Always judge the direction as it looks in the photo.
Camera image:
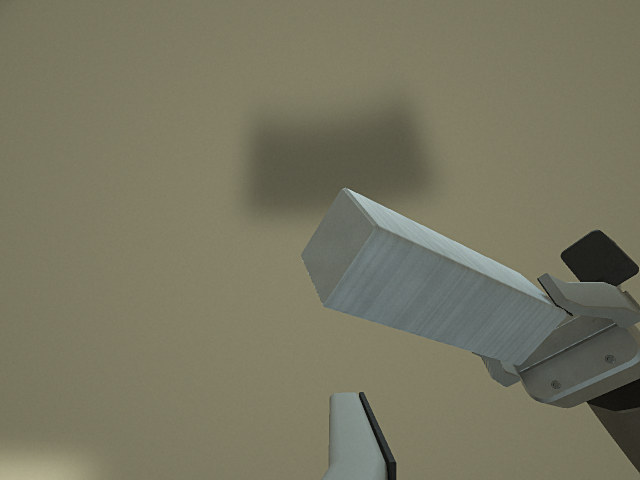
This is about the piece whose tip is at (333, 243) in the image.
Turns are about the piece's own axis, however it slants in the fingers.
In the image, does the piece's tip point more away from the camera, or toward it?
toward
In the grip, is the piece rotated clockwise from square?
no
